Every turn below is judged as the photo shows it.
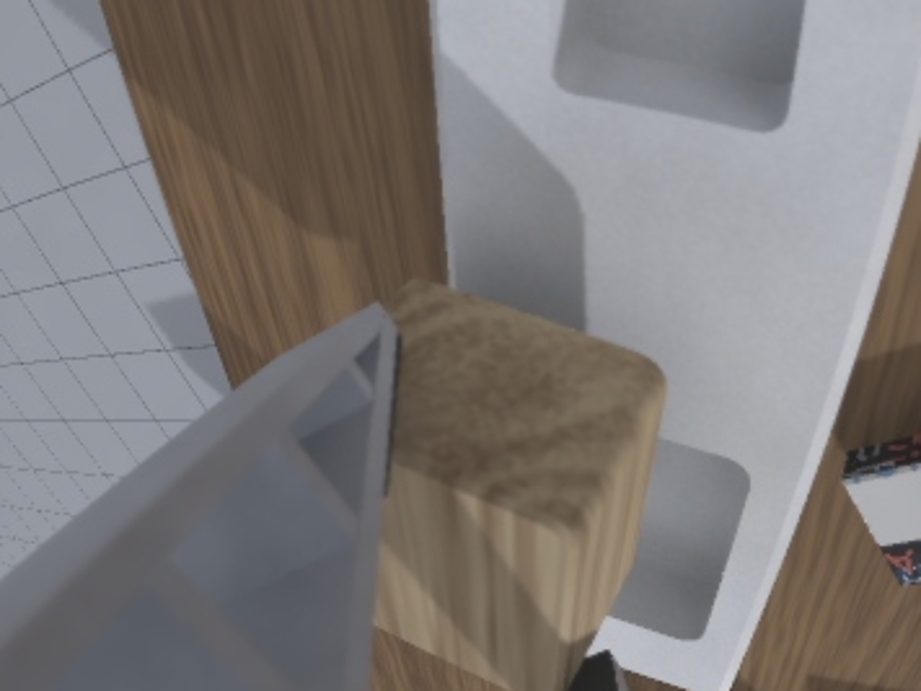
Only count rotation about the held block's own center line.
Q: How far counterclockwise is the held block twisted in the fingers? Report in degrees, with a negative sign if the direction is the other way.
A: -32

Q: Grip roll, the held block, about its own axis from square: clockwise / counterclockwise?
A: Clockwise
